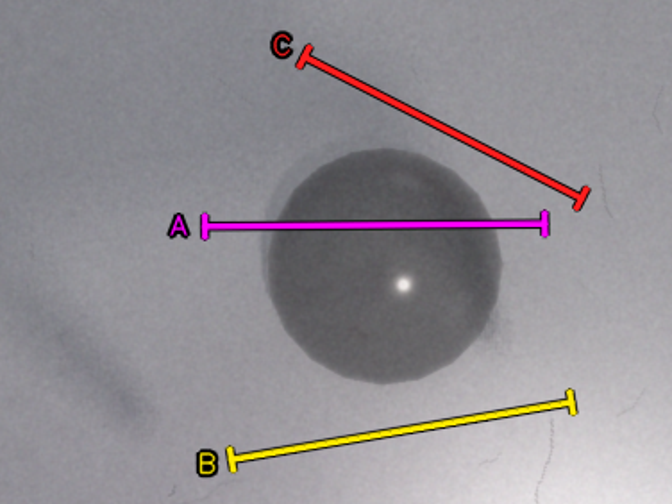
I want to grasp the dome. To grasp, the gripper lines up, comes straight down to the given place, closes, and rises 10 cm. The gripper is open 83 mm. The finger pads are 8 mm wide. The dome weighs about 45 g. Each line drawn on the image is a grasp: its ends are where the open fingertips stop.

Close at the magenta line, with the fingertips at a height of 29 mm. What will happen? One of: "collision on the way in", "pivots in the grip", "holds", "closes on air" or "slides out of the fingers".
slides out of the fingers
